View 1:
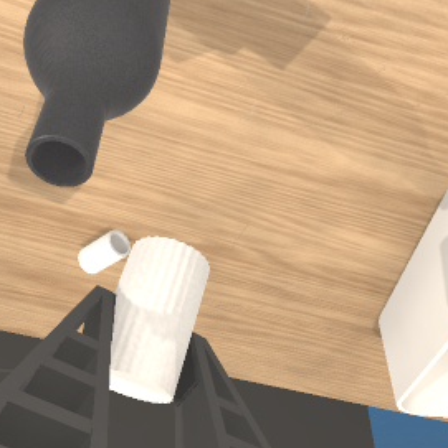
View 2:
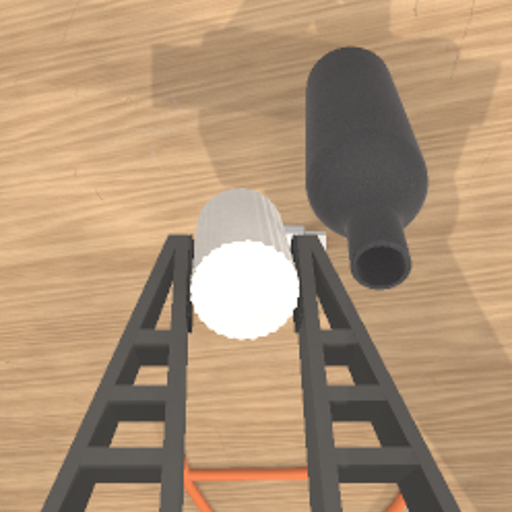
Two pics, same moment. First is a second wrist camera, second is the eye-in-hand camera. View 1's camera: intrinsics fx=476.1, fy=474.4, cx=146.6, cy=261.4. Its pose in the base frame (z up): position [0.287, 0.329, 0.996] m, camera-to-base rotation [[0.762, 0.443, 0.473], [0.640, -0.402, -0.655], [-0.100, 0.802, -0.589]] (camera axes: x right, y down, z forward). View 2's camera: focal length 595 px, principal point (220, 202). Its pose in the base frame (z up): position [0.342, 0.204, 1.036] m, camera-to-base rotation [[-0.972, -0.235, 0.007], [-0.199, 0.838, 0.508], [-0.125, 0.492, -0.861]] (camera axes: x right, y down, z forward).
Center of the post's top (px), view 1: (59, 163)
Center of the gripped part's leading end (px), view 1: (170, 259)
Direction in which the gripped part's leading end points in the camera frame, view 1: [0.30, -0.83, 0.46]
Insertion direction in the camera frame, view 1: [0.10, -0.80, 0.59]
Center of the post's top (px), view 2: (380, 266)
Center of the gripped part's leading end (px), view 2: (239, 228)
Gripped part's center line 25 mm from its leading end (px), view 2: (244, 283)
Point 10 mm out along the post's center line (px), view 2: (386, 297)
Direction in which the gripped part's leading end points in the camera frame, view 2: [0.00, -0.31, 0.95]
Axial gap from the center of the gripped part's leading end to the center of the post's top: 3.4 mm
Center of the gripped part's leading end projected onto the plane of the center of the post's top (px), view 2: (241, 219)
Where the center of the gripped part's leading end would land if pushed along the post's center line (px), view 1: (171, 247)
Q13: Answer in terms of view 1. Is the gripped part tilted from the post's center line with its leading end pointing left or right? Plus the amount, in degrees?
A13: Right, 10°
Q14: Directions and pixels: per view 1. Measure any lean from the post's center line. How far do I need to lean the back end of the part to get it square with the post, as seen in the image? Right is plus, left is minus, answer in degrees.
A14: 10°
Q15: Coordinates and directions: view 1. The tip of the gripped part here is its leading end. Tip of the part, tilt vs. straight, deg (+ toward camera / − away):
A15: 9°
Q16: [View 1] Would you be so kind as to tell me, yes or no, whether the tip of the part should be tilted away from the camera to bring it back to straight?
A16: Yes
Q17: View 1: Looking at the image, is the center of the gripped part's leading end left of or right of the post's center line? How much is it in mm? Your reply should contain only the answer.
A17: Right, 24.5 mm
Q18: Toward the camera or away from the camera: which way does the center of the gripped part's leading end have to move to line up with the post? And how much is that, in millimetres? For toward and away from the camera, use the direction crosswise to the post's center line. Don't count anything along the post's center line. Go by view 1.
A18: Toward, 18.0 mm
